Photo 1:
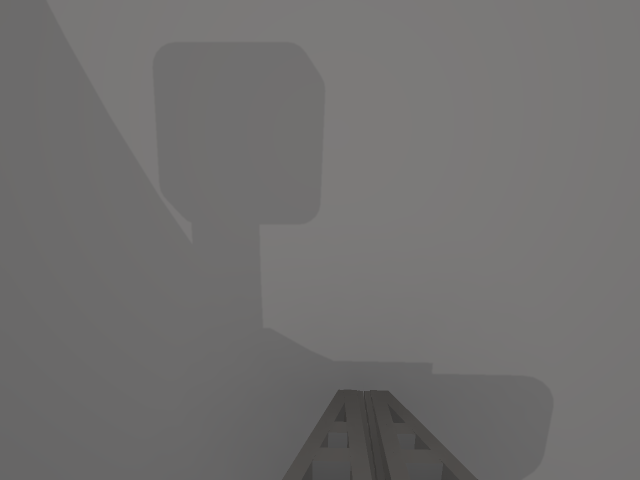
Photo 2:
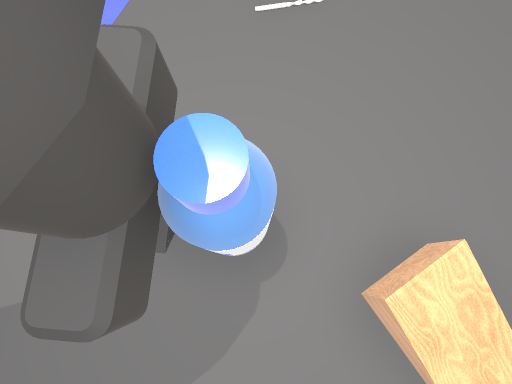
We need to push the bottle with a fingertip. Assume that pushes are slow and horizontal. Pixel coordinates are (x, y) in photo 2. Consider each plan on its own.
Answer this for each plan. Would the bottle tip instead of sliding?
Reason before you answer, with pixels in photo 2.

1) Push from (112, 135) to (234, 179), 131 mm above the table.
Center of mass: (225, 205)
The push is 131 mm up, and the edge of the base is 25 mm past the center of mass.
Tipping takes table friction over about 0.2, and most tables have more.
Answer: Yes.

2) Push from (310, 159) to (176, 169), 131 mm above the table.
Center of mass: (225, 205)
The push is 131 mm up, and the edge of the base is 25 mm past the center of mass.
Tipping takes table friction over about 0.2, and most tables have more.
Answer: Yes.
